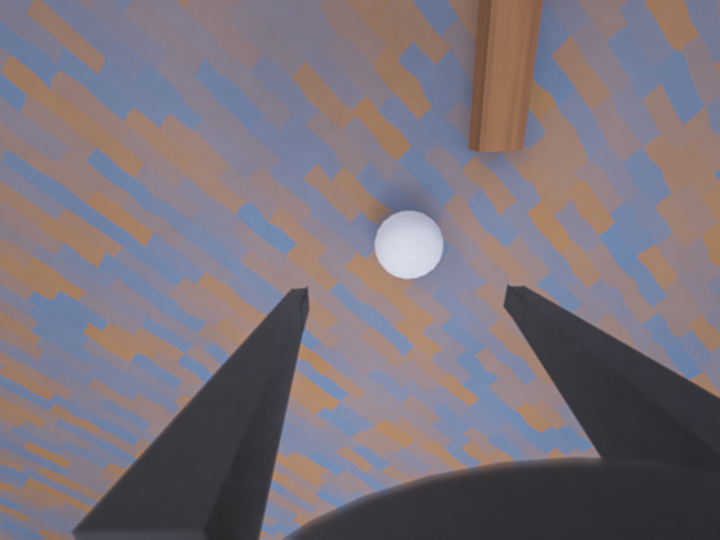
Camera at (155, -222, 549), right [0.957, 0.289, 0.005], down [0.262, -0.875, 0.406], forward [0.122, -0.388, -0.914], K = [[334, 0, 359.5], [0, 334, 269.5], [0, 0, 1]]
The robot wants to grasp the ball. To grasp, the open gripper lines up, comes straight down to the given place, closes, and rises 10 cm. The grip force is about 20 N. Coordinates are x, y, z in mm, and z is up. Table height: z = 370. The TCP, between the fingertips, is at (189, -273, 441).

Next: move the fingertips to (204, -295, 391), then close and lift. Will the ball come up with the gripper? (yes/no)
no

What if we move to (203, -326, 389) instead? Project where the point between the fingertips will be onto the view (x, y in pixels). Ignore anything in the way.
(387, 336)

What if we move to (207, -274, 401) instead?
(431, 269)

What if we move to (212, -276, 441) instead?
(462, 317)

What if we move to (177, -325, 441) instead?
(339, 393)

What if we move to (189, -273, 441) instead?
(406, 296)

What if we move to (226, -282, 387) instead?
(452, 279)

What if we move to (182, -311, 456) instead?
(359, 399)

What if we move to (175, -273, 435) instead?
(370, 280)
